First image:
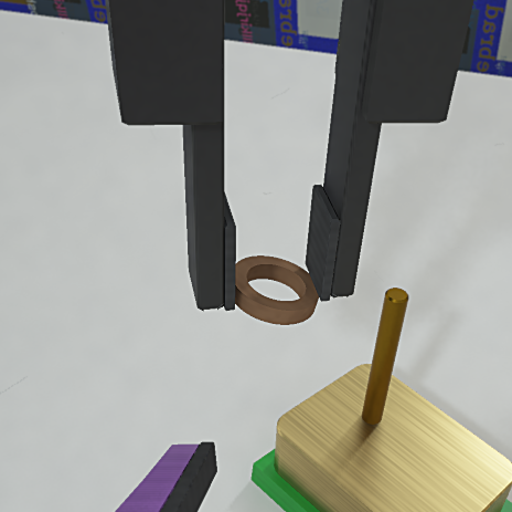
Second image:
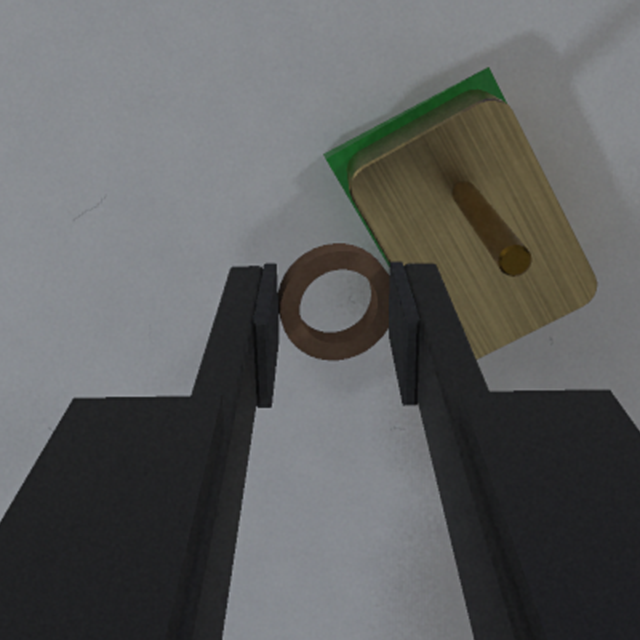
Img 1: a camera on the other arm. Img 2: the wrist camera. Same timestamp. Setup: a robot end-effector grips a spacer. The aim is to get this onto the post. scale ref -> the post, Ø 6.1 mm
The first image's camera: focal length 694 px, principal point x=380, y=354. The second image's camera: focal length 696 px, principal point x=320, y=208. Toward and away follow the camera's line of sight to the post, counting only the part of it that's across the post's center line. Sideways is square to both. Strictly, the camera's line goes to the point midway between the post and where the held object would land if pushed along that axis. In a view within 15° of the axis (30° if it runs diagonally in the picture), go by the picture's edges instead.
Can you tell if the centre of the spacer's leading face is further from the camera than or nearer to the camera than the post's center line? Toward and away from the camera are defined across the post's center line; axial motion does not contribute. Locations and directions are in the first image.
nearer
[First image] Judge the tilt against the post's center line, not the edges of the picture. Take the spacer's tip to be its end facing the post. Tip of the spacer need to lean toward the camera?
No
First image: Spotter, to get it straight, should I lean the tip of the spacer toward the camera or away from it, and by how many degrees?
Away from the camera, 4°
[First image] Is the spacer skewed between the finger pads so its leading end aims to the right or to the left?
left
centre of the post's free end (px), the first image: x=397, y=293
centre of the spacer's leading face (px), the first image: x=272, y=297
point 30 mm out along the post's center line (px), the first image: x=419, y=186
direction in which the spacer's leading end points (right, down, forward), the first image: [-0.33, 0.74, 0.59]
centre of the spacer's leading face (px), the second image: x=333, y=297
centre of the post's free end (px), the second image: x=515, y=261
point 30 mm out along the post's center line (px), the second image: x=574, y=340
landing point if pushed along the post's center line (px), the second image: x=333, y=284
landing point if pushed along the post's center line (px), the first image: x=271, y=316
